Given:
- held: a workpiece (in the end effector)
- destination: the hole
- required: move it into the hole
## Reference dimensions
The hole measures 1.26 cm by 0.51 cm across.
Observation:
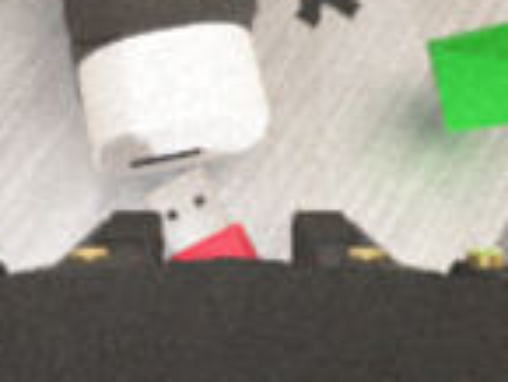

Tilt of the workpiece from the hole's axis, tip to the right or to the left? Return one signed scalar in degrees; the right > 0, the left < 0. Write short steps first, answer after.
Tip at (172, 181)
10 mm back along its center line: (197, 231)
If it were straight, that would be at (184, 236)
The difference has a component of 14.2 px to the right
At about 5.71 px/mm, that's 14.2 / 5.71 = 2.5 mm
Its rear end leans asin(2.5 / 10) = 14° that way, so its tip points to the left
=> -14

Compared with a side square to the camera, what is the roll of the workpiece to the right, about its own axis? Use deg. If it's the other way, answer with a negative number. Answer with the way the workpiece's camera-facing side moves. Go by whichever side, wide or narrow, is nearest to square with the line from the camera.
+2

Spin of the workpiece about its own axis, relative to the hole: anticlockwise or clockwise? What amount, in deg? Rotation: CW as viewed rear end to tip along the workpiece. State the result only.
anticlockwise, 5°
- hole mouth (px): (165, 157)
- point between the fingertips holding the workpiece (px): (227, 273)
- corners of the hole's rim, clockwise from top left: (131, 161), (200, 147), (198, 154), (131, 167)
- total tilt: 14°
